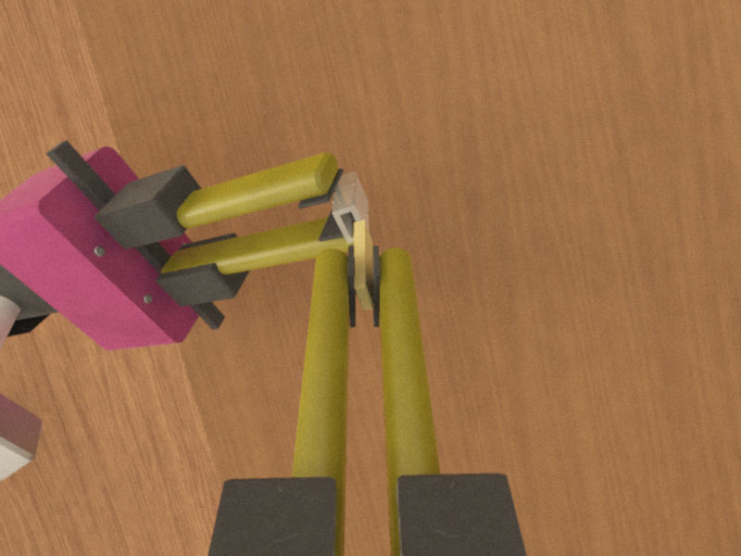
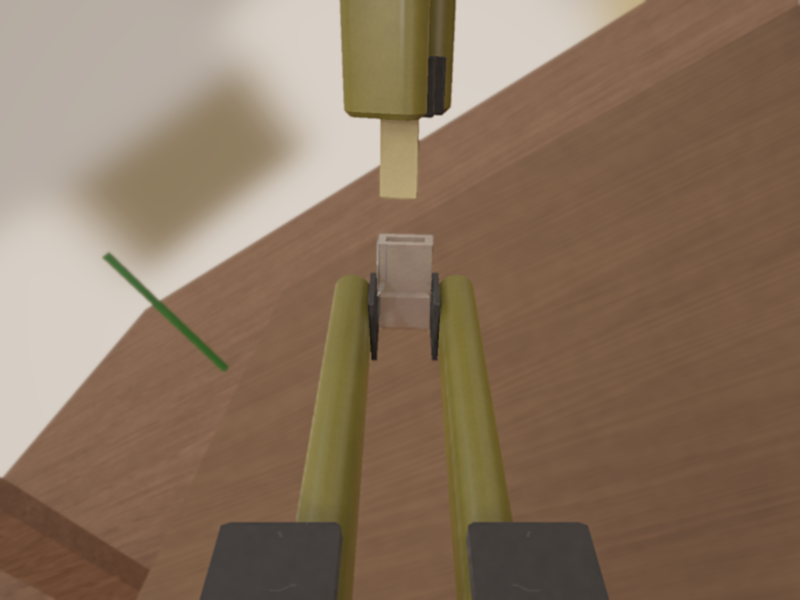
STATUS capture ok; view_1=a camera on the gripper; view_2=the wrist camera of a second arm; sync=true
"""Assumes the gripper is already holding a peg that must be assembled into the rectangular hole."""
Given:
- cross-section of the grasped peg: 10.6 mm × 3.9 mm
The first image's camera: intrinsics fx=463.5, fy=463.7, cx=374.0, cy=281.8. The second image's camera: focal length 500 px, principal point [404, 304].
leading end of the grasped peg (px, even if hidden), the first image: [363, 231]
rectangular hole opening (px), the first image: [351, 225]
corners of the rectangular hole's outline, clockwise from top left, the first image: [339, 215], [351, 211], [362, 234], [351, 237]
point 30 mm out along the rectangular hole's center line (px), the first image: [349, 274]
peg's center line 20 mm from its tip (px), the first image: [363, 266]
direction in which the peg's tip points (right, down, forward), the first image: [-0.02, -0.66, 0.75]
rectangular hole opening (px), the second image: [405, 239]
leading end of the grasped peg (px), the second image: [398, 197]
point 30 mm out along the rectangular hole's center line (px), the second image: [406, 132]
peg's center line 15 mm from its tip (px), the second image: [399, 145]
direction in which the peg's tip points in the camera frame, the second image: [-0.02, 0.90, 0.44]
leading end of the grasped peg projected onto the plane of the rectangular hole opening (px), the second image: [398, 232]
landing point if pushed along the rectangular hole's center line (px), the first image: [363, 215]
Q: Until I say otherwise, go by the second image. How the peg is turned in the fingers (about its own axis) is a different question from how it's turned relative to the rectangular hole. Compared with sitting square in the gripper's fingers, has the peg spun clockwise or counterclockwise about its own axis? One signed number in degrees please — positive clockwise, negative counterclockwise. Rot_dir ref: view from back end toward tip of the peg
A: -16
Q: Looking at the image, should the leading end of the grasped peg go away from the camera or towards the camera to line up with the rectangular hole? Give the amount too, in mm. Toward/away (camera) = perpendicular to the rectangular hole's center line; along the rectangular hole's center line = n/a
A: 6 mm towards
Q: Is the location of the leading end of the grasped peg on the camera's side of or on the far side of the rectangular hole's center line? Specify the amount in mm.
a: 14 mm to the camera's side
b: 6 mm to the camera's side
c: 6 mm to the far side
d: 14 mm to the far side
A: c
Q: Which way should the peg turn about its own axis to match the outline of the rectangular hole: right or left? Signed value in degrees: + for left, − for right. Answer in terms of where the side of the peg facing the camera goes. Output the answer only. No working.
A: -5
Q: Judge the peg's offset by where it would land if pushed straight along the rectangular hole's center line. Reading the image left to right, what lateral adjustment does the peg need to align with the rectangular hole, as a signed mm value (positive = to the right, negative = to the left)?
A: +2 mm
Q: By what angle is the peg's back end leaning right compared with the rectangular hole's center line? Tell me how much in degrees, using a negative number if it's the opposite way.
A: 0
